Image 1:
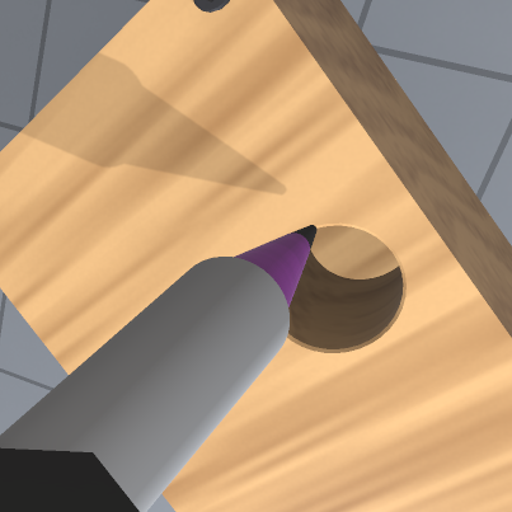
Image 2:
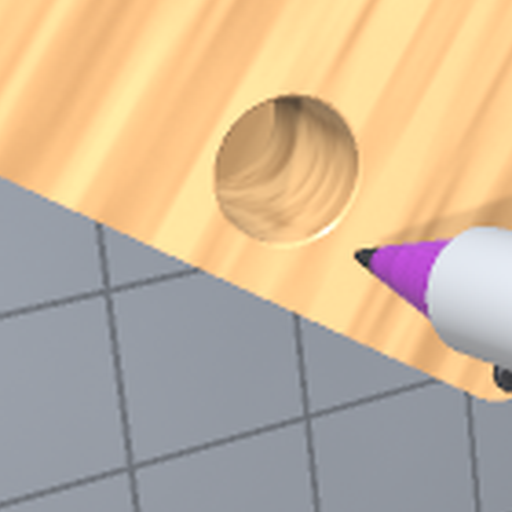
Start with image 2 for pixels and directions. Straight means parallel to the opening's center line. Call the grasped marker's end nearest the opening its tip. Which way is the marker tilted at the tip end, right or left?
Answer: Left
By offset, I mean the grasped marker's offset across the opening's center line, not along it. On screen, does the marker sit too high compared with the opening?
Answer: No
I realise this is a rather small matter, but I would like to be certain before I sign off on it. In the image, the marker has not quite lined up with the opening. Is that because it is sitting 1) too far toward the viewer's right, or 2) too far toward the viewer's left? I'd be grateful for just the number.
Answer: 1
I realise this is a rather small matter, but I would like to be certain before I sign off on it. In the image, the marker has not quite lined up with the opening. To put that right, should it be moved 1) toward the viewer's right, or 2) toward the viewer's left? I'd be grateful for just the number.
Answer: 2
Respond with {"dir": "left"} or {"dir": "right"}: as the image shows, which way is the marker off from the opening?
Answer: {"dir": "right"}
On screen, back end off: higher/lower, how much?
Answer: Higher, 7°
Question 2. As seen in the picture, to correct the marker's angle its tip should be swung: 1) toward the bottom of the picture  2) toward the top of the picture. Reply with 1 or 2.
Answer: 2
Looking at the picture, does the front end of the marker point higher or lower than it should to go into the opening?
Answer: lower
